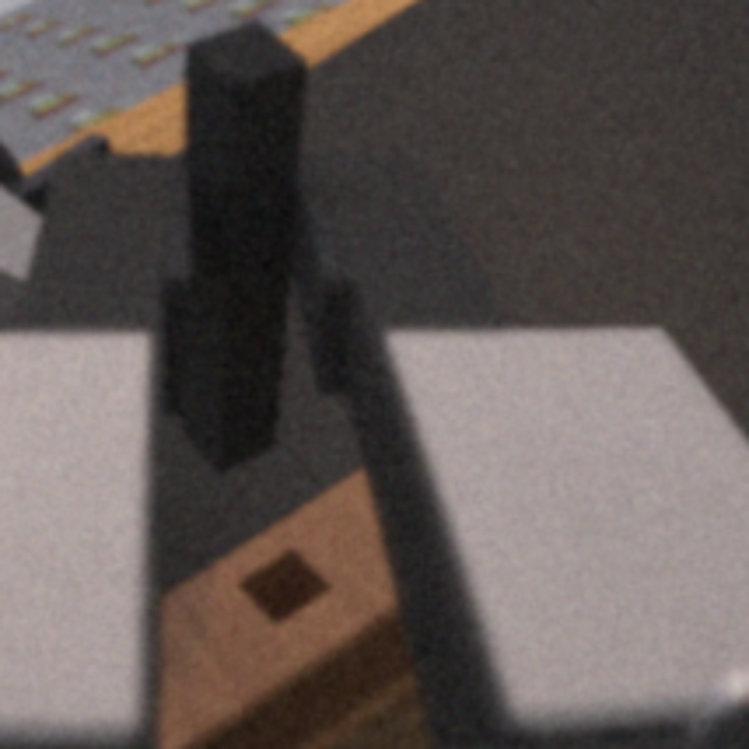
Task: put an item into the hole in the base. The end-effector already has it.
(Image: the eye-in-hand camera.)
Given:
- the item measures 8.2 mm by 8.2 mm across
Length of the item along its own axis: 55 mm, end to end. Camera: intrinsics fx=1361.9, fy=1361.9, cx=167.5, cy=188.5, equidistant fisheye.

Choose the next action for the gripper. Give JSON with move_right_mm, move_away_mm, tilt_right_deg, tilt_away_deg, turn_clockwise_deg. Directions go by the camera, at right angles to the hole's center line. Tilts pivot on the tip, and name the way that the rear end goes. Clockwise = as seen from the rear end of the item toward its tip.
{"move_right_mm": 1.8, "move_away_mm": -0.6, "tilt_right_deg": -12, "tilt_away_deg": 7, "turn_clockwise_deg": -1}

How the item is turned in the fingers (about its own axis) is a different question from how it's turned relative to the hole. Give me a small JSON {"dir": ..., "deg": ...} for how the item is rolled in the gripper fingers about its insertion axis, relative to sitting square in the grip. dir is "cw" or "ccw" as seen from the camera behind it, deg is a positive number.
{"dir": "ccw", "deg": 31}

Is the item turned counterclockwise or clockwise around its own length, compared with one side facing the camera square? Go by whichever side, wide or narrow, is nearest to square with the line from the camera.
Counterclockwise

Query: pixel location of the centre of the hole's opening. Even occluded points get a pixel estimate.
(284, 586)

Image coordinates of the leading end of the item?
(228, 438)

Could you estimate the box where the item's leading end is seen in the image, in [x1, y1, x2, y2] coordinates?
[181, 403, 276, 475]

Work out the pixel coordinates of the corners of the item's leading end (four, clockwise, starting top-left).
(181, 430), (238, 403), (276, 447), (218, 475)

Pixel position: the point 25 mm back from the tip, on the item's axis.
(235, 286)

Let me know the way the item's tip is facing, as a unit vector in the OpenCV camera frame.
[0.00, 0.78, 0.63]

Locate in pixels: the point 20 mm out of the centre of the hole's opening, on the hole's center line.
(257, 487)

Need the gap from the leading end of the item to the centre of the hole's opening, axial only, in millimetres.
28.7 mm

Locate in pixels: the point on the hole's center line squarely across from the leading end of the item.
(244, 438)

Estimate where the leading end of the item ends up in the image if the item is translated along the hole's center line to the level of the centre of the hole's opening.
(270, 586)
